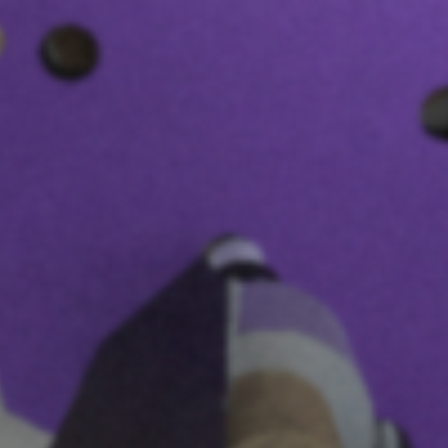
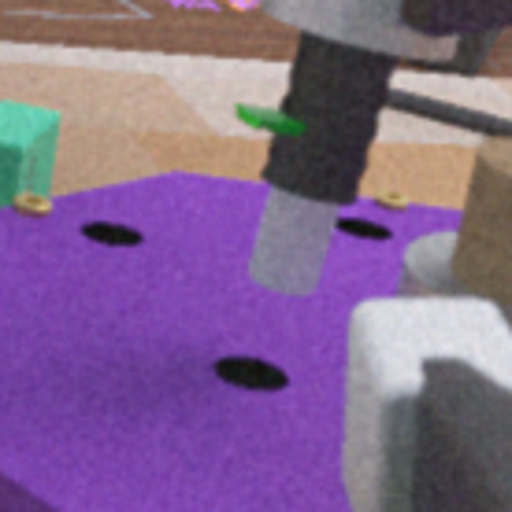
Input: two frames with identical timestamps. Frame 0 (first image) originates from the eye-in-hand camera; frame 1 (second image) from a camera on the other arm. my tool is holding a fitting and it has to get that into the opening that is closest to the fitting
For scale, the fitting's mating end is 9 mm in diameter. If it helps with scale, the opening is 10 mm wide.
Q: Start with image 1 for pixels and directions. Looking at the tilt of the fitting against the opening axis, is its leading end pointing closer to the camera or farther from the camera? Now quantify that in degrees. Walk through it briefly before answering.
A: Leading end at (236, 265)
30 mm back along its center line: (252, 360)
If it were straight, that would be at (235, 380)
The difference has a component of 18.9 px closer to the camera
At about 7.14 px/mm, that's 18.9 / 7.14 = 2.6 mm
Its tail end leans asin(2.6 / 30) = 5° that way, so its leading end points farther from the camera
Answer: Farther, 5°
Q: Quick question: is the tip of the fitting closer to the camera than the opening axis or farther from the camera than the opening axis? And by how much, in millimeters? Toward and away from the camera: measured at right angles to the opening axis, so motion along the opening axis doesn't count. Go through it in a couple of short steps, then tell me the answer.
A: Image 1: leading end at (236, 265), opening at (229, 261)
Image 2: leading end at (280, 283), opening at (251, 373)
Let g be the gap along the axis, d the offset away from image 1's camera, and s the offset to the right in image 1
s ≈ 1.2 mm
In image 1 it looks 0.6 mm out along the axis: 0.46 g + 0.89 d - 0.01 s = 0.6
In image 2 it looks 12.1 mm out along the axis: 0.9 g - 0.43 d - 0.02 s = 12.1
Solving: g = 11.1 mm, d = -5.0 mm
Answer: Closer, 5.0 mm
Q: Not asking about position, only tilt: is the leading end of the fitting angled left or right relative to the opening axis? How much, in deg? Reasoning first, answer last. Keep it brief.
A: Leading end at (236, 265)
30 mm back along its center line: (252, 360)
If it were straight, that would be at (235, 380)
The difference has a component of 17.1 px right
At about 7.82 px/mm, that's 17.1 / 7.82 = 2.2 mm
Its tail end leans asin(2.2 / 30) = 4° that way, so its leading end points left
Answer: Left, 4°
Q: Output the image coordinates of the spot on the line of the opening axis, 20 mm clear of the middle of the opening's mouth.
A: (227, 326)
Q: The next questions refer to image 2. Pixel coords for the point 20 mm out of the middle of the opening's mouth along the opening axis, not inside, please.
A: (280, 229)
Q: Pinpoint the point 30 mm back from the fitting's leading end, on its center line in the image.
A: (345, 60)
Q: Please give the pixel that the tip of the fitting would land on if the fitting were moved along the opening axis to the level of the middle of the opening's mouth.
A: (265, 359)
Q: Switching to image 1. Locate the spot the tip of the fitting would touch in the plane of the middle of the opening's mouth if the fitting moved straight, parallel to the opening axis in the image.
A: (236, 233)
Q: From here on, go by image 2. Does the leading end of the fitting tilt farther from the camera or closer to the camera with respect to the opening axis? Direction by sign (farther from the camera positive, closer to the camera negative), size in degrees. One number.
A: -5
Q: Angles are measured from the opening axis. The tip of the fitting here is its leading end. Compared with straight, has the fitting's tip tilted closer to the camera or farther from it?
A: Closer to the camera.
